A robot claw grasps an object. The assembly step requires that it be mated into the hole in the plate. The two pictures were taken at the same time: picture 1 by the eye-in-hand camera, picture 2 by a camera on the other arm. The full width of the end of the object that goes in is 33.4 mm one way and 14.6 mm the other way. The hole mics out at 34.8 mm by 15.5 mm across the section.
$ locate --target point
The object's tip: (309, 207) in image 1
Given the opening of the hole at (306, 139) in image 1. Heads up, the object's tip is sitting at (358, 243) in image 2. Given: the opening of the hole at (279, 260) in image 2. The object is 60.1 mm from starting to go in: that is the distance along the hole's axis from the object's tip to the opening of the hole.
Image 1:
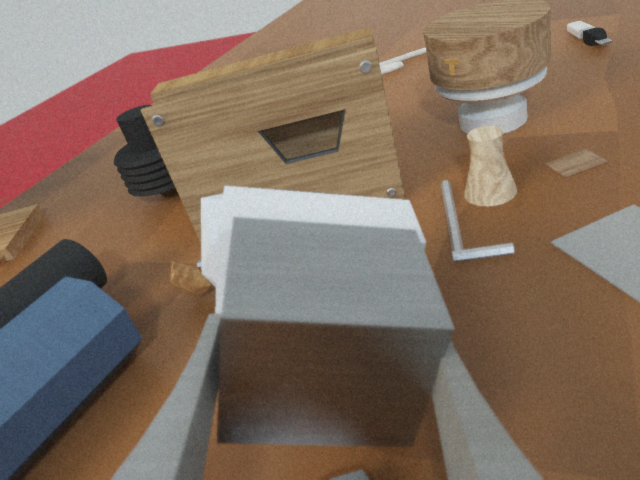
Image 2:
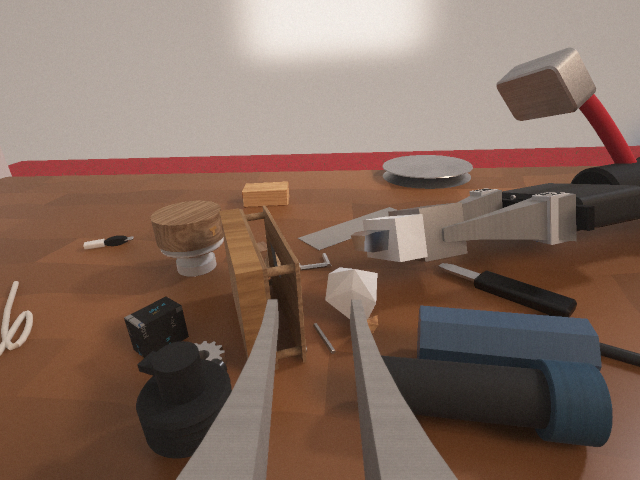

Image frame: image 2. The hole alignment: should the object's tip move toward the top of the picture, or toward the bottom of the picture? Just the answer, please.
Down
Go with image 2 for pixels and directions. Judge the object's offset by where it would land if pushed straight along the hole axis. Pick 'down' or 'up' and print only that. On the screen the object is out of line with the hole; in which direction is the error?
up
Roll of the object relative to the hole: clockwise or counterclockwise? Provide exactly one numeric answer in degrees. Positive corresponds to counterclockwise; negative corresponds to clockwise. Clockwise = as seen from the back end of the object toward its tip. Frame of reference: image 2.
-21.4
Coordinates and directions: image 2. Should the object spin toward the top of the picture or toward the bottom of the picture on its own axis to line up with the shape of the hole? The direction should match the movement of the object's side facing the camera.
Down
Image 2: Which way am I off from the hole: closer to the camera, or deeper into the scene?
Deeper into the scene.
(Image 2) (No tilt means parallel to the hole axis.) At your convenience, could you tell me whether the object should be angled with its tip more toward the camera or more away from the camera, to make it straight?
Away
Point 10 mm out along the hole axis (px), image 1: (306, 149)
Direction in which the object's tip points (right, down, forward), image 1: [-0.07, -0.56, 0.82]
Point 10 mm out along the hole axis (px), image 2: (293, 258)
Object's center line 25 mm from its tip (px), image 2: (388, 238)
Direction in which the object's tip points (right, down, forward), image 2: [-0.95, 0.16, -0.28]
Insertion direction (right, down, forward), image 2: [-0.96, 0.17, -0.23]
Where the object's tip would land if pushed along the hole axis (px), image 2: (278, 257)
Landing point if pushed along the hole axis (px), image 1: (309, 135)
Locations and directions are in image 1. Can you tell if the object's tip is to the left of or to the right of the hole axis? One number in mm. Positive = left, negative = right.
-1.2
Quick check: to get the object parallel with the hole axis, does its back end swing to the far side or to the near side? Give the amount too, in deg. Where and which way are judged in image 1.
1.0° to the near side
